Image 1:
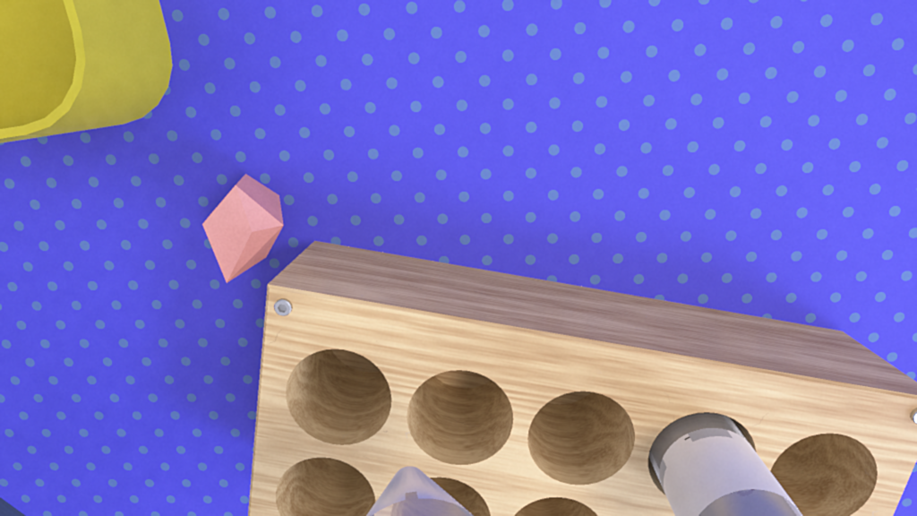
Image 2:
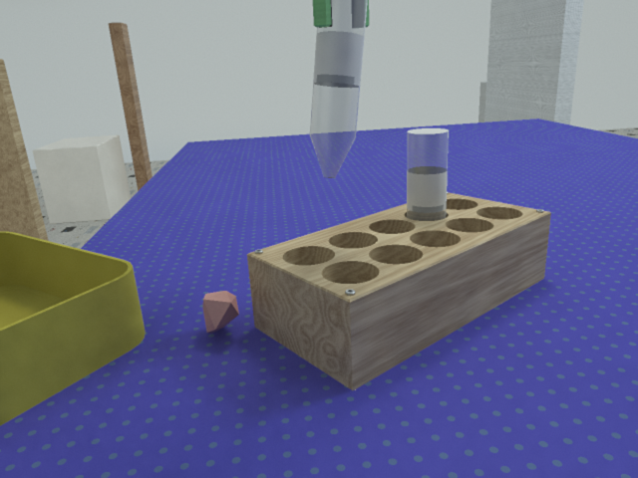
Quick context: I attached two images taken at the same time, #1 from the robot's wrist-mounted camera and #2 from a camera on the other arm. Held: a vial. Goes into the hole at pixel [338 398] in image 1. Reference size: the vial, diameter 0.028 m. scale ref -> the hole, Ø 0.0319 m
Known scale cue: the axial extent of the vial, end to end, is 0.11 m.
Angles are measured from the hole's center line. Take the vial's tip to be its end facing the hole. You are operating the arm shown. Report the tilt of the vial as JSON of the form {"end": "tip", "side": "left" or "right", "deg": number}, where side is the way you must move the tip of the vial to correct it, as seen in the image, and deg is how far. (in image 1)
{"end": "tip", "side": "right", "deg": 10}
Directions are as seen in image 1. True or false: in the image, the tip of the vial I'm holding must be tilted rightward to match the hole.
True
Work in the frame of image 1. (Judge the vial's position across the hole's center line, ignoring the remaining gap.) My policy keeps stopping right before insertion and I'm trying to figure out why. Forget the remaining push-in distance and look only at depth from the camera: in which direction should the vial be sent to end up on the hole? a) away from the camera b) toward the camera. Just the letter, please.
a
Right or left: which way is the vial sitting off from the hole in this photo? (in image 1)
right
